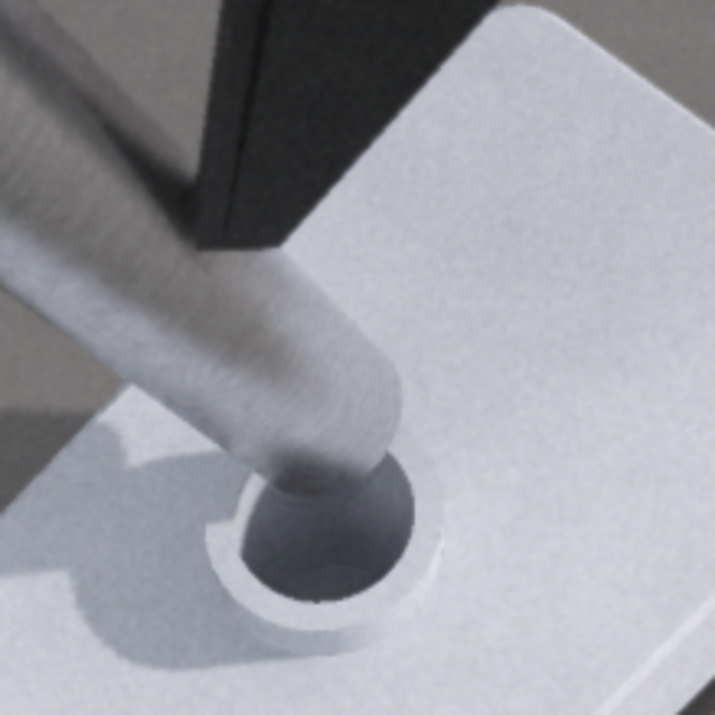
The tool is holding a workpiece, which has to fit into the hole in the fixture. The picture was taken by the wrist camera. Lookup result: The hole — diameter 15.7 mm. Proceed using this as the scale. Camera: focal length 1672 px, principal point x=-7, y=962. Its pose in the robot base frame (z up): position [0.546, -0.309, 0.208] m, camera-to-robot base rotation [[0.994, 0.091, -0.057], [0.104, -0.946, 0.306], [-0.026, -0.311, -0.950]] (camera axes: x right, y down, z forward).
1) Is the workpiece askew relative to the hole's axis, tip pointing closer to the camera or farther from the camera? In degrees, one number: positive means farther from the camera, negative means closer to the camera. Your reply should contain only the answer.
1

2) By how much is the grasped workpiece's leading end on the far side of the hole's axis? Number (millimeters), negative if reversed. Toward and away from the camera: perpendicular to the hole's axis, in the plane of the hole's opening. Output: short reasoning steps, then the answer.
Tip at x=324, y=416, hole at x=322, y=516
Gap along the axis ≈ 3.6 mm
Pushed straight in, it lands at x=325, y=434
Its miss has a component of 80.4 px farther from the camera
Scale that way ≈ 10.89 px/mm
Offset = 80.4 / 10.89 = 7.4 mm
Answer: 7.4

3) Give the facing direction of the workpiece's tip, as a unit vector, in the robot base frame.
[0.51, 0.25, -0.82]

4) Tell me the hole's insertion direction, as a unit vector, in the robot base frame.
[0.18, 0.21, -0.96]

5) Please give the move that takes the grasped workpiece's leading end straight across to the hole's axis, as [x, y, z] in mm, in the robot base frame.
[0.3, -7.3, -1.5]
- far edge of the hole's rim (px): x=315, y=431
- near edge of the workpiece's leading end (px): x=331, y=494
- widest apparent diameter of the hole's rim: 185 px
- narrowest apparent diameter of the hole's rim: 169 px
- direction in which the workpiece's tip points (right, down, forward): [0.56, 0.06, 0.83]
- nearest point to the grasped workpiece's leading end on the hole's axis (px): x=321, y=500
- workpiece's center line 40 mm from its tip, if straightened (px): x=302, y=137
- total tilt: 21°
